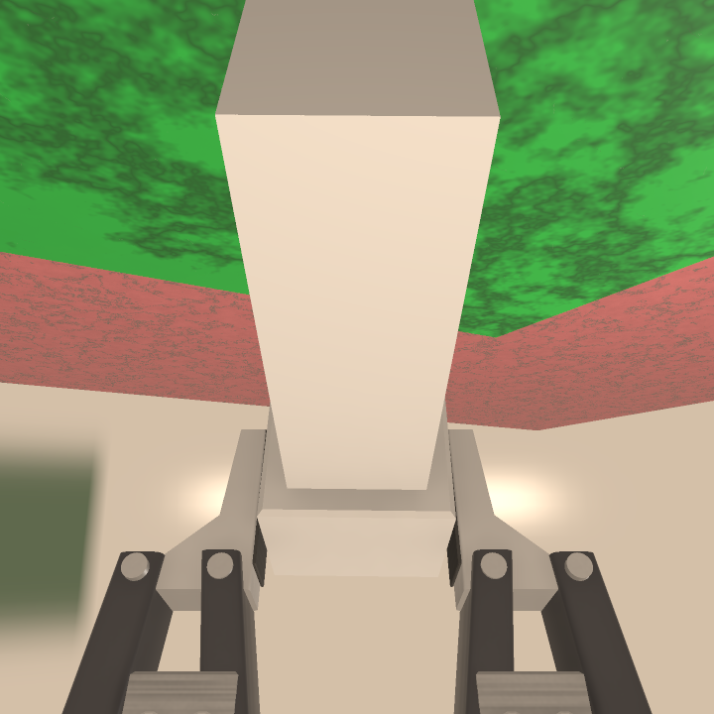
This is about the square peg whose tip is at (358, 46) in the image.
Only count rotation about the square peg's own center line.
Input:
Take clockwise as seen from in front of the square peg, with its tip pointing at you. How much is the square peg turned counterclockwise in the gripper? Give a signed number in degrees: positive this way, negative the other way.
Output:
-1
